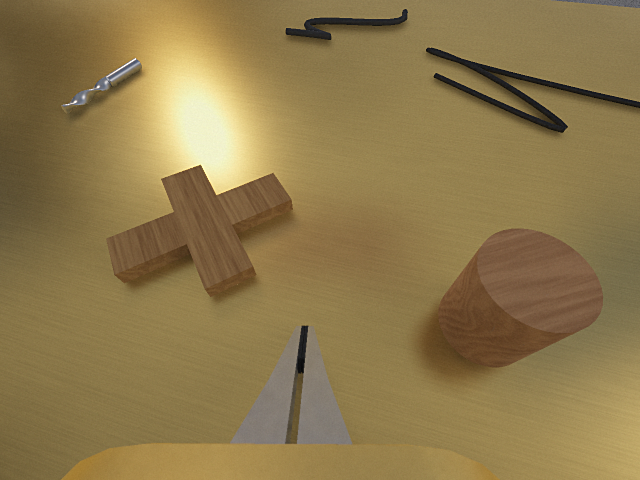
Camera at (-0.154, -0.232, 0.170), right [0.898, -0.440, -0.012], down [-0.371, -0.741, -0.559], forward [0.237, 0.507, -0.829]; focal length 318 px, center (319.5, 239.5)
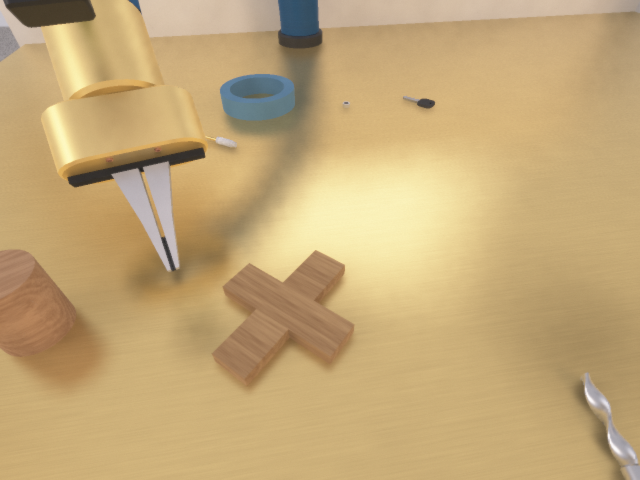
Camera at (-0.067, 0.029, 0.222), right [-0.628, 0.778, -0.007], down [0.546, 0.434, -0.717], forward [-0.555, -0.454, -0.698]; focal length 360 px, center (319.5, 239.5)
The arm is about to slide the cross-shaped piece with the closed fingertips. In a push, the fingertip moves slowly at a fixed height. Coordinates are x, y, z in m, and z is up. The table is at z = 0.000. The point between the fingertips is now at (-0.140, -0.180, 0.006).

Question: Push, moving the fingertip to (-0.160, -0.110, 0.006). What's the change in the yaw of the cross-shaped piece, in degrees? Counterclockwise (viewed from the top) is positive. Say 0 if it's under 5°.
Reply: 0
